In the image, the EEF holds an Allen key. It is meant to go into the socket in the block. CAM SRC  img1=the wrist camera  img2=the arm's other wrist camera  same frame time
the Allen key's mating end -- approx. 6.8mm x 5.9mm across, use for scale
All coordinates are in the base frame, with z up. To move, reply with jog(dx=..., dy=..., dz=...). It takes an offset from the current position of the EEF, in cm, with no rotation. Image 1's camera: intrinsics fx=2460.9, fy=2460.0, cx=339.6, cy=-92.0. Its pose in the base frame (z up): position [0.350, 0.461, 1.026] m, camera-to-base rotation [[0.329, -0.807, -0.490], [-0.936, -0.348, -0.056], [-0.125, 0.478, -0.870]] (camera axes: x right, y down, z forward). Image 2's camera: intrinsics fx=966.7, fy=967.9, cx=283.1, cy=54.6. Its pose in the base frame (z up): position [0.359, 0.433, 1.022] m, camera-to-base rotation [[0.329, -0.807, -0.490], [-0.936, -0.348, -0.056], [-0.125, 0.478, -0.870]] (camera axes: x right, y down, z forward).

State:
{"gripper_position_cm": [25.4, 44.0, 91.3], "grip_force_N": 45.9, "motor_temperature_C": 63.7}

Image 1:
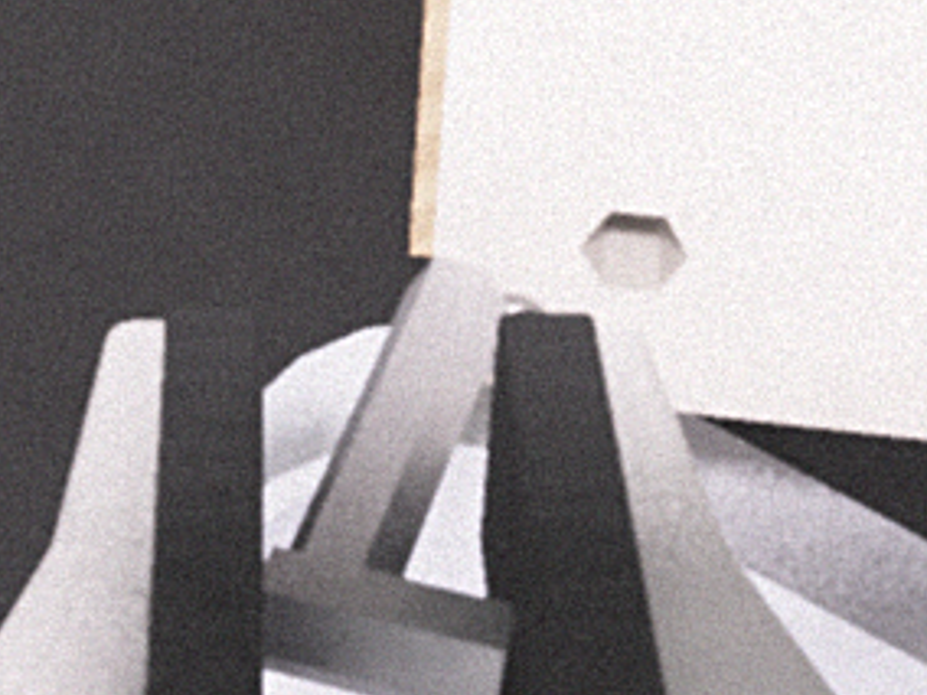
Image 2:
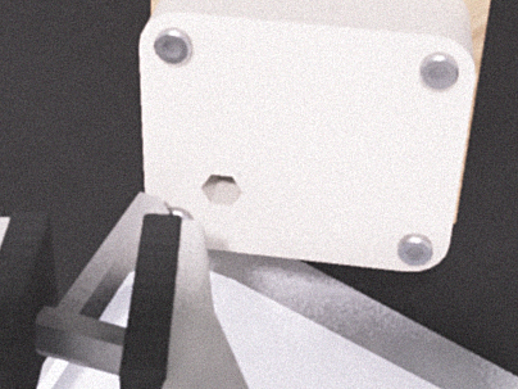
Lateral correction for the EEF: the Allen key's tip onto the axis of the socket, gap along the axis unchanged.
jog(dx=0.5, dy=-1.0, dz=0.0)
